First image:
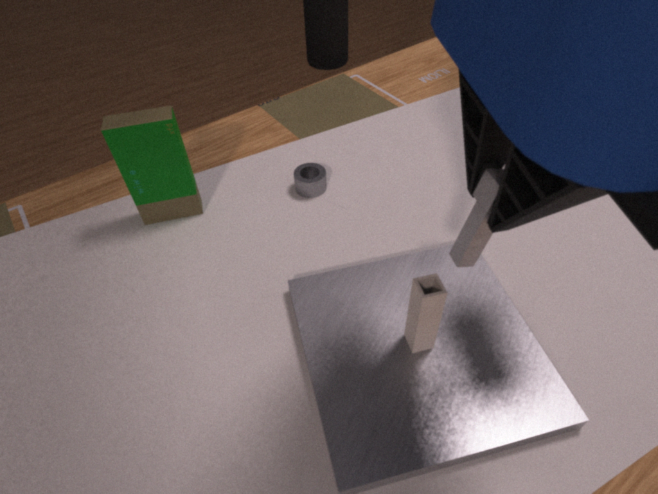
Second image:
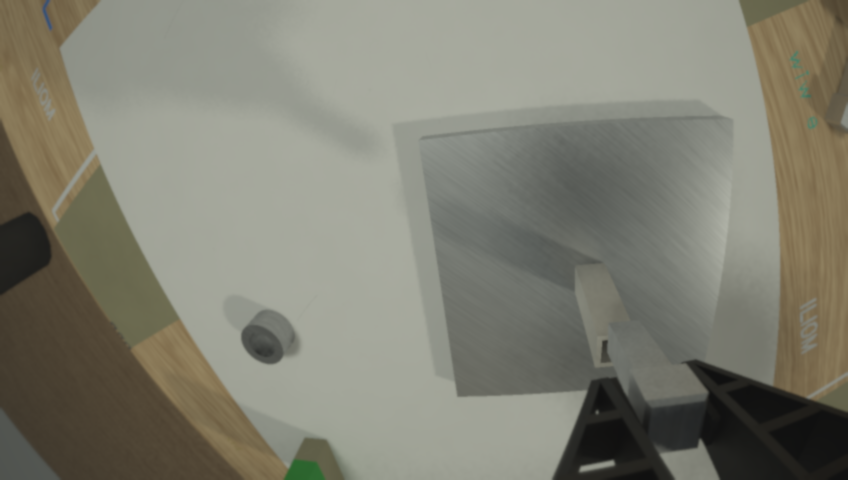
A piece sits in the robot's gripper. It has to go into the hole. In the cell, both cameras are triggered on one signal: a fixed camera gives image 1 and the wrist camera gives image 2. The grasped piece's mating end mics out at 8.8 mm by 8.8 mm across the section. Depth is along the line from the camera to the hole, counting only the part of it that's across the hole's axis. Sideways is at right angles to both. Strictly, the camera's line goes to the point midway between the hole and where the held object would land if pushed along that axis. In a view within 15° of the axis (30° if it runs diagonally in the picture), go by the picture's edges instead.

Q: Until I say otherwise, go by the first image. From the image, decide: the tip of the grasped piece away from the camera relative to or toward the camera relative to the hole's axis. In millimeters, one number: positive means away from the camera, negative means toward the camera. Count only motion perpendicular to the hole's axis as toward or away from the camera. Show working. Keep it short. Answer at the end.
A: The first image: tip at (460, 260), hole at (429, 285)
The second image: tip at (622, 335), hole at (615, 350)
Let g be the gap along the axis, d the offset away from the first image's camera, and s the offset to the right in the first image
s ≈ 11.1 mm
In the first image it looks 14.2 mm out along the axis: 0.63 g + 0.78 d - 0.03 s = 14.2
In the second image it looks -3.1 mm out along the axis: 0.64 g - 0.61 d - 0.46 s = -3.1
Solving: g = 11.8 mm, d = 9.1 mm
=> +9.1
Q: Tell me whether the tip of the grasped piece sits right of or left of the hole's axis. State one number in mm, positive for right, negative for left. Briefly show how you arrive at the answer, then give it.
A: Tip at (460, 260), hole at (429, 285)
Gap along the axis ≈ 11.8 mm
Pushed straight in, it lands at (456, 276)
Its miss has a component of 23.9 px right
Scale that way ≈ 2.15 px/mm
Offset = 23.9 / 2.15 = 11.1 mm
=> +11.1
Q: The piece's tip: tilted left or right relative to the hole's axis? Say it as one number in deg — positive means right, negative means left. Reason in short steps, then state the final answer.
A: Tip at (460, 260)
30 mm back along its center line: (488, 210)
If it were straight, that would be at (473, 213)
The difference has a component of 14.4 px right
At about 2.5 px/mm, that's 14.4 / 2.5 = 5.8 mm
Its tail end leans asin(5.8 / 30) = 11° that way, so its tip points left
=> -11
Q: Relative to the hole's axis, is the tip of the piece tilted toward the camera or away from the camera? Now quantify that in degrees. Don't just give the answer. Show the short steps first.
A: If it were straight, the piece would be seen about 43° from end-on
It's seen about 53° from end-on
Its tail end leans 53 - 43 = 10° away from the camera, so its tip points toward the camera
=> toward, 10 degrees
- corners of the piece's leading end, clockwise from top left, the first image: (448, 254), (464, 253), (473, 267), (456, 267)
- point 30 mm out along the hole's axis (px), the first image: (438, 242)
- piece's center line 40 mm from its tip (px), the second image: (664, 408)
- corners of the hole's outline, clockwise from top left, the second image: (602, 340), (630, 337), (627, 360), (600, 363)
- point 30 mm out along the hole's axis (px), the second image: (635, 418)
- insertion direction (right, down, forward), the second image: [0.16, -0.39, 0.91]
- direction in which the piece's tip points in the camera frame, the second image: [0.21, -0.15, 0.97]
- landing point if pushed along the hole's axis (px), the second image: (614, 313)
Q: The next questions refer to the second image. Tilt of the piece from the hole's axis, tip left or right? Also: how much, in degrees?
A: left, 4 degrees
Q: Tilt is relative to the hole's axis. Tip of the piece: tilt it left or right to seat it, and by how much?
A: Right by 4°
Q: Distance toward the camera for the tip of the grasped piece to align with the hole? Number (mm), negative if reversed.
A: -13.9
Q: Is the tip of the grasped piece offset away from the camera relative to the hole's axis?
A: no
